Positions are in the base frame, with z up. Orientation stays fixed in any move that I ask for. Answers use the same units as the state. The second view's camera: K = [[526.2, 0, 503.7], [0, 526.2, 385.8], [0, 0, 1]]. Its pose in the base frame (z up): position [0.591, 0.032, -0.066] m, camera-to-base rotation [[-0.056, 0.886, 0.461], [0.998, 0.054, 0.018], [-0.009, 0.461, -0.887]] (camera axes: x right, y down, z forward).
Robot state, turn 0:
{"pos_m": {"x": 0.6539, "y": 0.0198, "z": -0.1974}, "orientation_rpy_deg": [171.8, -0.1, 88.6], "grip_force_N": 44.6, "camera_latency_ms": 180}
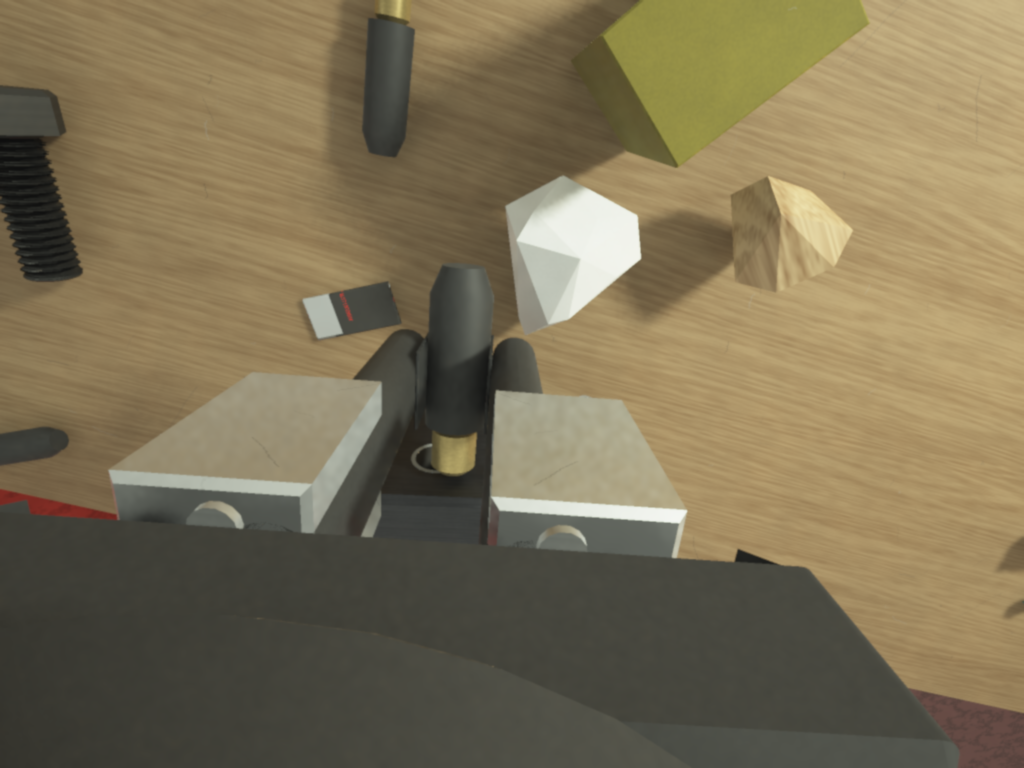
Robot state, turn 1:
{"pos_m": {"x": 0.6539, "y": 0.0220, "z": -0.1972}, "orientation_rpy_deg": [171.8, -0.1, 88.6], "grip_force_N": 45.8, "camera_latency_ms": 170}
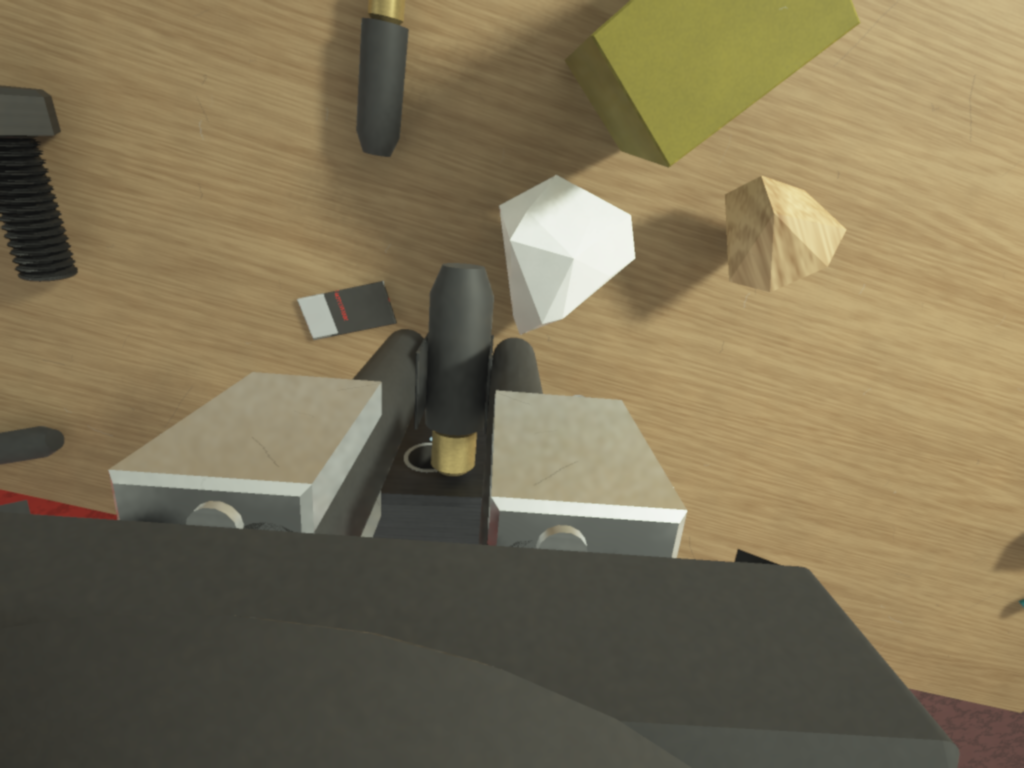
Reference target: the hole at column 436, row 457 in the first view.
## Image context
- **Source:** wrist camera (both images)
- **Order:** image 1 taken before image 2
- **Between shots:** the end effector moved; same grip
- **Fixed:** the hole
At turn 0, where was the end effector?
{"x": 0.6539, "y": 0.0198, "z": -0.1974}
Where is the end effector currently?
{"x": 0.6539, "y": 0.0220, "z": -0.1972}
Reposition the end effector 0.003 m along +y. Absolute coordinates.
{"x": 0.6539, "y": 0.0250, "z": -0.1972}
